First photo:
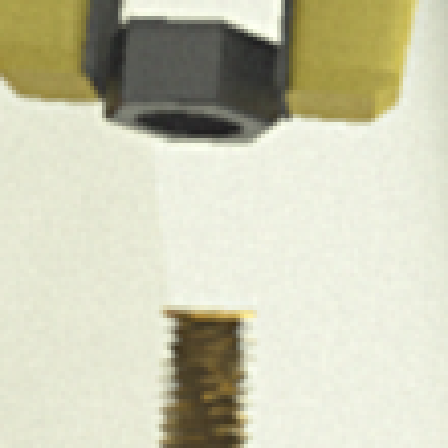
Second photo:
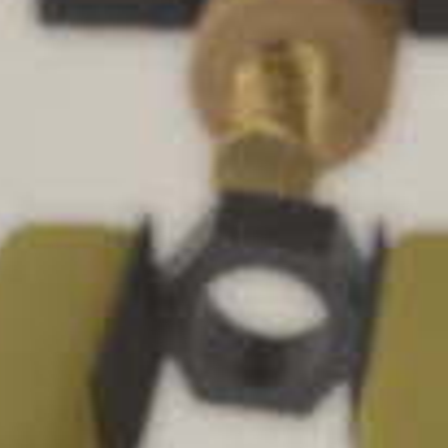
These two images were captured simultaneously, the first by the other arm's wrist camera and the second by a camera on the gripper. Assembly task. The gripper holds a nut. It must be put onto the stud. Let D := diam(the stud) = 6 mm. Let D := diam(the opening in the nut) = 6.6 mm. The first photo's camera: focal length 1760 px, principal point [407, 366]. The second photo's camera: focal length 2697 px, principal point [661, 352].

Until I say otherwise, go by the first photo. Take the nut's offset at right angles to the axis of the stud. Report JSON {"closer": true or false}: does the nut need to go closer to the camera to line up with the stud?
{"closer": true}
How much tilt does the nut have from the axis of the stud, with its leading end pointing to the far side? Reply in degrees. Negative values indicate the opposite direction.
-9
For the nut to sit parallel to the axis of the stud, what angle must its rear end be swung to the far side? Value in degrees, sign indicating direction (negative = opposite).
-9
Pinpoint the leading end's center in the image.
[189, 124]
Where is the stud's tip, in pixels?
[208, 308]
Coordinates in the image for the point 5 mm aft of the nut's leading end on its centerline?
[196, 44]
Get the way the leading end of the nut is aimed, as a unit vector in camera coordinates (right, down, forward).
[-0.07, 0.99, -0.12]
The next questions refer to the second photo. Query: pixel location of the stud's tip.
[261, 179]
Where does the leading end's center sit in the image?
[273, 276]
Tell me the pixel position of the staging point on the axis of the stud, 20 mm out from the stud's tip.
[218, 327]
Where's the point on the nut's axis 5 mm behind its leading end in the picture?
[260, 329]
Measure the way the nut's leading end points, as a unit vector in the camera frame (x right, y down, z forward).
[0.00, -0.54, 0.84]
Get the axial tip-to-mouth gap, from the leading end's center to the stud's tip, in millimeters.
11.0 mm
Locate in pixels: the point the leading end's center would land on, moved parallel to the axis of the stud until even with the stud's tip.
[293, 198]
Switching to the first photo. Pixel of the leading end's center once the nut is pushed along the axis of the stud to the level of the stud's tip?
[183, 307]
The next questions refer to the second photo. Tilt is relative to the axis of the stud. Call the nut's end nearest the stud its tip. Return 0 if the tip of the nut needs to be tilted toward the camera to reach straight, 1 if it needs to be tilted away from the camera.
1
